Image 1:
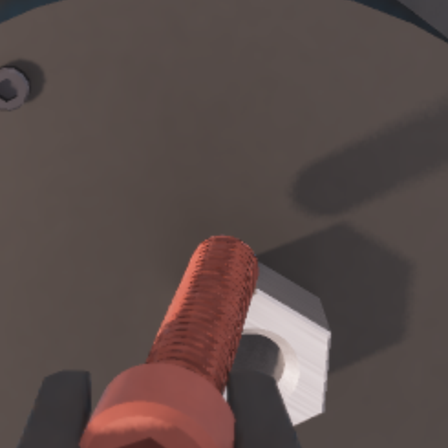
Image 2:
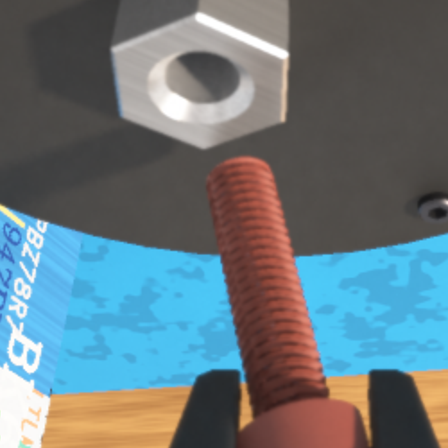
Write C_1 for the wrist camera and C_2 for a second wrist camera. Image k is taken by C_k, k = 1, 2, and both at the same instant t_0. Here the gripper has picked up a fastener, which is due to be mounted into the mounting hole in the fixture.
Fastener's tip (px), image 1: [225, 265]
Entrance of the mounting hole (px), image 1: [251, 371]
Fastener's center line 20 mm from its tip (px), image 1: [192, 357]
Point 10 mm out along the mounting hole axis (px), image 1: [259, 420]
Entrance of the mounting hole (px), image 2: [200, 88]
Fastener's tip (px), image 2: [238, 177]
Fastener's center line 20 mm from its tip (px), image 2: [273, 326]
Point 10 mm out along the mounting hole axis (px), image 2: [193, 161]
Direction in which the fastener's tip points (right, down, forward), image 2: [-0.23, -0.67, 0.71]
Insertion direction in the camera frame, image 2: [0.00, -0.70, 0.71]
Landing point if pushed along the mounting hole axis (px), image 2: [238, 171]
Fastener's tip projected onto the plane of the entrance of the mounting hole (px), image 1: [225, 261]
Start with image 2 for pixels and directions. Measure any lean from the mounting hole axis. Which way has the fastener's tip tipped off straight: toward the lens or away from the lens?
Away from the lens, by 3°.
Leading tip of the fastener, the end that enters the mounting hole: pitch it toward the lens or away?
Toward the lens
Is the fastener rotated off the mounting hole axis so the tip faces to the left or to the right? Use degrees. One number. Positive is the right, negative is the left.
-13
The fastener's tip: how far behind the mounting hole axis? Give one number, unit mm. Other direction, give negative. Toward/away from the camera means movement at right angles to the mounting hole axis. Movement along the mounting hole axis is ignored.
13.7
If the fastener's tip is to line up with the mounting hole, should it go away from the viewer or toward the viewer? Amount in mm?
Toward, 13.7 mm
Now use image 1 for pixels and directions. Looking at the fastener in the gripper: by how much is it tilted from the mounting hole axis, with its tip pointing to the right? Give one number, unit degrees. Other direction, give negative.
13
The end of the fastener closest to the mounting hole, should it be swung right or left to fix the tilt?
It should be swung left.
